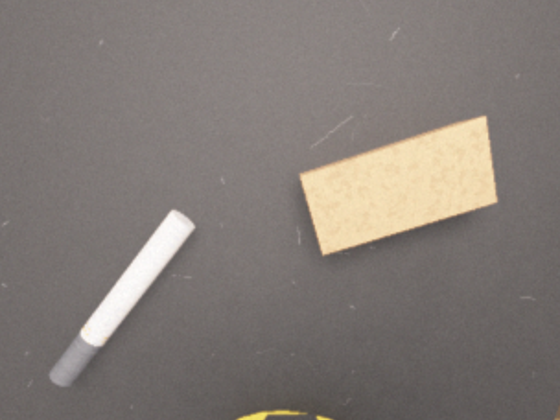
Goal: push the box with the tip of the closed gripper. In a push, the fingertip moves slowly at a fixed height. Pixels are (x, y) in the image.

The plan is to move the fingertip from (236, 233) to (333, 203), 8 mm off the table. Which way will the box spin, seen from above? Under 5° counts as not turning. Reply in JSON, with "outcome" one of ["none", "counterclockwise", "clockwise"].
{"outcome": "none"}

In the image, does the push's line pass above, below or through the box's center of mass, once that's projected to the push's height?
Through it
